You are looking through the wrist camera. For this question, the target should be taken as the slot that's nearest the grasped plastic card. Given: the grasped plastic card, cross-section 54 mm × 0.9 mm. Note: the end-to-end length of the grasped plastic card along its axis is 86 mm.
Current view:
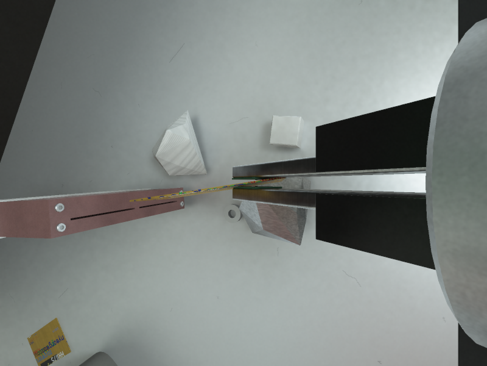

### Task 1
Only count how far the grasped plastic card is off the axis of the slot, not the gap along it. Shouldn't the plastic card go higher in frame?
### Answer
No
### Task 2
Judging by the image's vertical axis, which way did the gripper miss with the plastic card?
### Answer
Up
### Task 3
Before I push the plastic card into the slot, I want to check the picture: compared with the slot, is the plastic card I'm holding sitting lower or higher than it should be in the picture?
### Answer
higher
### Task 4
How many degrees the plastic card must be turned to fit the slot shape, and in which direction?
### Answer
2° counterclockwise
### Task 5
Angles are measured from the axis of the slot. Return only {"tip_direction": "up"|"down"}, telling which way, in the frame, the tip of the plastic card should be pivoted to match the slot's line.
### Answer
{"tip_direction": "up"}
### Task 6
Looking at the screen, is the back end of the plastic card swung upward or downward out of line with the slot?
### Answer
upward
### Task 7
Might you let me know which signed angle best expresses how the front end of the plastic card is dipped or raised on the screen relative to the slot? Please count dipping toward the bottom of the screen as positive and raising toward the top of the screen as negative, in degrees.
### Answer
+6°
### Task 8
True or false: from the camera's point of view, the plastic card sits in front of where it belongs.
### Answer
True
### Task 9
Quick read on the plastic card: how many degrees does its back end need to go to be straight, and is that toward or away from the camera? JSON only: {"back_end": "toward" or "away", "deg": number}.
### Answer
{"back_end": "toward", "deg": 15}
